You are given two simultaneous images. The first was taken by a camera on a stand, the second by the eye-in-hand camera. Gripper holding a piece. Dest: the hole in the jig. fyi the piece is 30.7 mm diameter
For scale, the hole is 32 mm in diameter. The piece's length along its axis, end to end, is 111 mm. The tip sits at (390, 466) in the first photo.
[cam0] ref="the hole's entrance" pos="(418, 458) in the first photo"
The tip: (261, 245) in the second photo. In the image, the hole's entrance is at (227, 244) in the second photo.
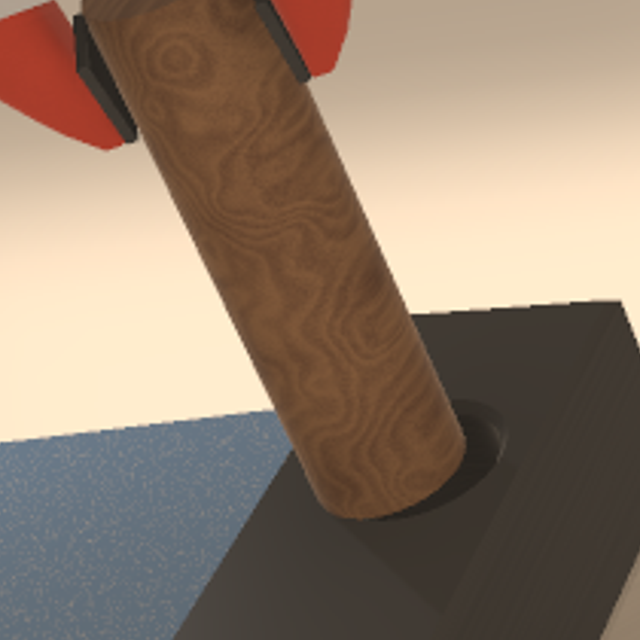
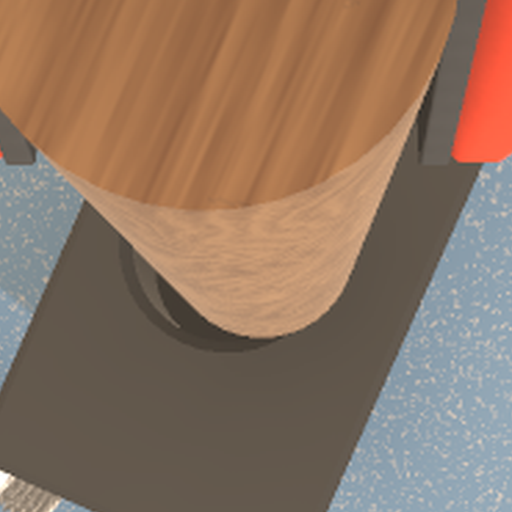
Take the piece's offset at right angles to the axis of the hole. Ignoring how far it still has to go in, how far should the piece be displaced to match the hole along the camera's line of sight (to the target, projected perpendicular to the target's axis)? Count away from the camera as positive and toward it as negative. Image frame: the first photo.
-1.4 mm
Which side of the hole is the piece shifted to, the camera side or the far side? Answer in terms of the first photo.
The far side, 1.4 mm.
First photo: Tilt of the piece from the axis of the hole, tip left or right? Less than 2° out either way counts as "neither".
neither
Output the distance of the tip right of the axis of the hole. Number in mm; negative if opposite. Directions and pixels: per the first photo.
-5.5
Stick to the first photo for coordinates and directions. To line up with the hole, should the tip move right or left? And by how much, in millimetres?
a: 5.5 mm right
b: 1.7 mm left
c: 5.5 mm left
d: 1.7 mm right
a
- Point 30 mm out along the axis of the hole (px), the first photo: (362, 334)
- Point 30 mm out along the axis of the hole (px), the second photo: (213, 210)
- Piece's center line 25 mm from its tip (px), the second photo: (256, 217)
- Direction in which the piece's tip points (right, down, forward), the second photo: [0.00, -0.02, 1.00]
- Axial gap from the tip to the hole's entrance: 0.2 mm
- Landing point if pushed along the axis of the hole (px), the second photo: (261, 245)
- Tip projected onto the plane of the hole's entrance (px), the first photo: (391, 466)
